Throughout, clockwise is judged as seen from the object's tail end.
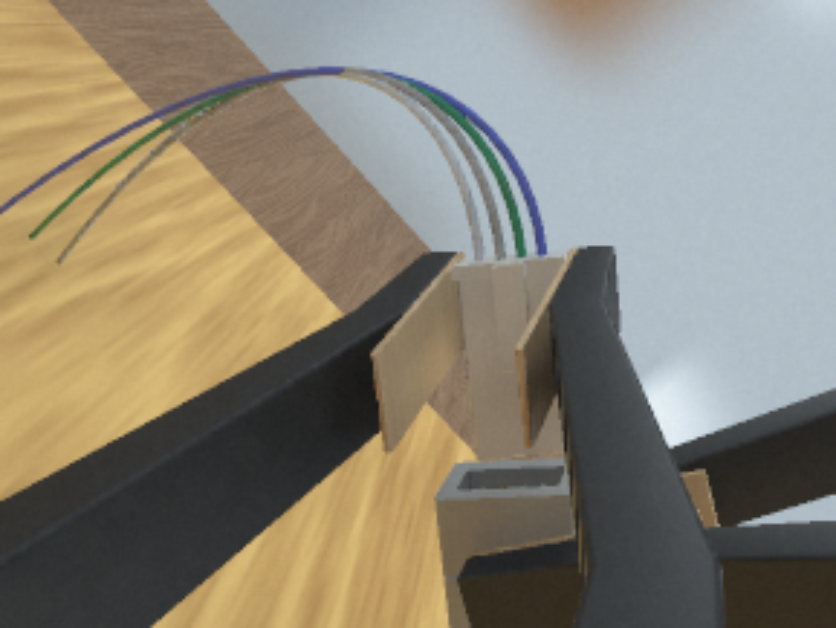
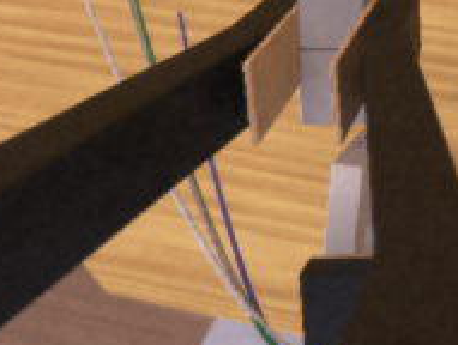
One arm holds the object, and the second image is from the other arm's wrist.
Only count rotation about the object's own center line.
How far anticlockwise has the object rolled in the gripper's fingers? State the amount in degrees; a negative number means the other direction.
+5.2
